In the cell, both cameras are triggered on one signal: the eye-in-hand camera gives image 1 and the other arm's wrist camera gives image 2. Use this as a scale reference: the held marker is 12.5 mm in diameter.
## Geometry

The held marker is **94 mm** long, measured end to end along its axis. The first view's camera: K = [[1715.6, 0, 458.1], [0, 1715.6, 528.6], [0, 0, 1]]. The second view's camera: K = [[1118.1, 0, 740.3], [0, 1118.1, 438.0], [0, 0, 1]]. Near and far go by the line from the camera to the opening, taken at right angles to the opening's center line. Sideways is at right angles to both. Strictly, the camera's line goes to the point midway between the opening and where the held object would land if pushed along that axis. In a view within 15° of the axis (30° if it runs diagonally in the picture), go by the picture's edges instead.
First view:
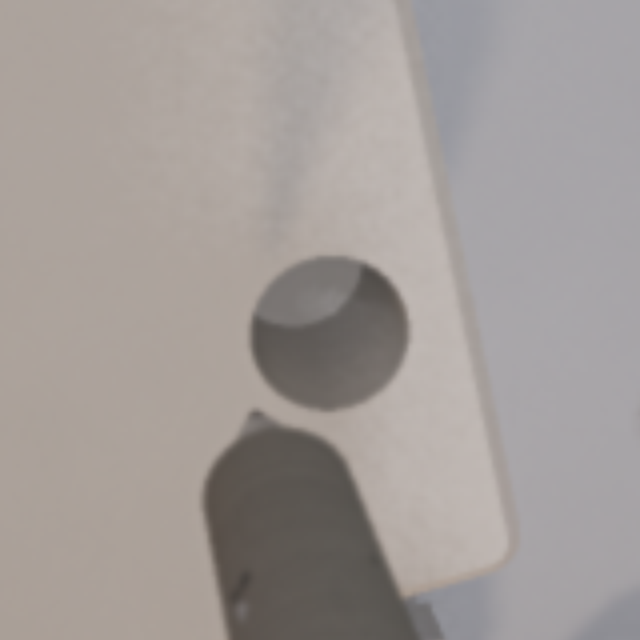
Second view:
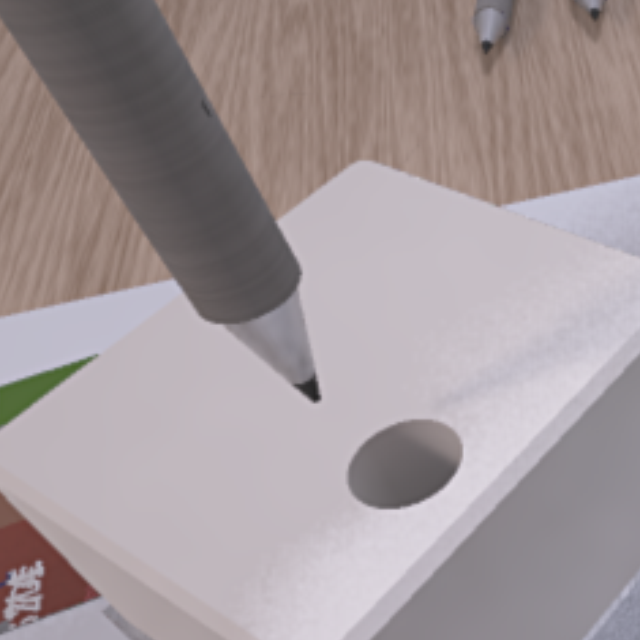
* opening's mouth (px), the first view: [330, 334]
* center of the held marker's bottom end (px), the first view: [255, 416]
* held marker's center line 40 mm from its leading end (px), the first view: [312, 610]
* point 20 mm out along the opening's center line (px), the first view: [362, 401]
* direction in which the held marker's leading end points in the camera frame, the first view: [-0.21, -0.40, 0.89]
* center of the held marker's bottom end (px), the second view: [316, 399]
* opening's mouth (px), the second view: [405, 462]
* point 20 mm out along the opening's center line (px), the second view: [349, 356]
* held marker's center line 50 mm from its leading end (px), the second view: [103, 48]
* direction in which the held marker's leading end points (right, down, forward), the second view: [0.12, 0.64, 0.76]
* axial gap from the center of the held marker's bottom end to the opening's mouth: 10 mm
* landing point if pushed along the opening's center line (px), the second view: [345, 450]
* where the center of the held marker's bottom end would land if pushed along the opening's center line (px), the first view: [244, 381]
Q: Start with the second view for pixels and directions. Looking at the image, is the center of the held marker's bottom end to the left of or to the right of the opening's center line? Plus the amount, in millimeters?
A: left, 6 mm
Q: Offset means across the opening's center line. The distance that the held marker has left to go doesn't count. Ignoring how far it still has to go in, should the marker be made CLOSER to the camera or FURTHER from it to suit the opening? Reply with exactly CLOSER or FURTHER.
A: CLOSER
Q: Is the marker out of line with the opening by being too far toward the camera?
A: No
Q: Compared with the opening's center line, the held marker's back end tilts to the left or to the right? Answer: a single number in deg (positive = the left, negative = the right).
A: 1
